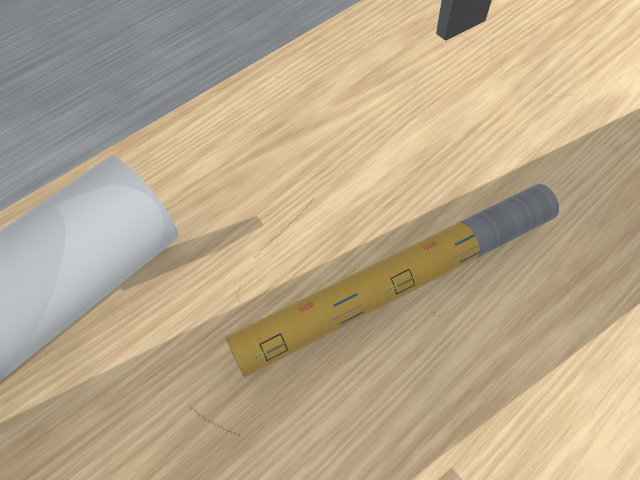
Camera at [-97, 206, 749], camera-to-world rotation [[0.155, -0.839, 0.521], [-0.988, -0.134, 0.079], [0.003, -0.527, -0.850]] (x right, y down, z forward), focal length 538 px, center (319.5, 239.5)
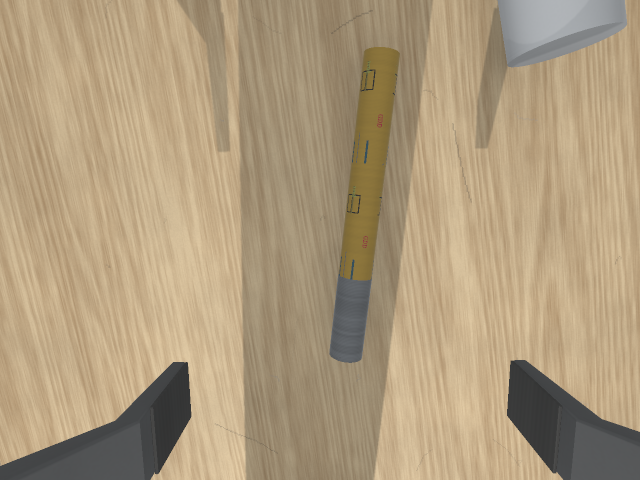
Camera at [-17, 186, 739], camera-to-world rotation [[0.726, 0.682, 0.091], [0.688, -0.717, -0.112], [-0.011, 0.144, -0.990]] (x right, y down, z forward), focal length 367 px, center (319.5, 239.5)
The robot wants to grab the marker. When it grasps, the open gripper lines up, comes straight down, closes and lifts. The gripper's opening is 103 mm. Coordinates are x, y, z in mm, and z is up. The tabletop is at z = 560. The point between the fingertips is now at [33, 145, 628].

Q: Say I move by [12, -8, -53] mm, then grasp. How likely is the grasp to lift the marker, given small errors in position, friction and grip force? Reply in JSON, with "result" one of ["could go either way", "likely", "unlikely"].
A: {"result": "unlikely"}
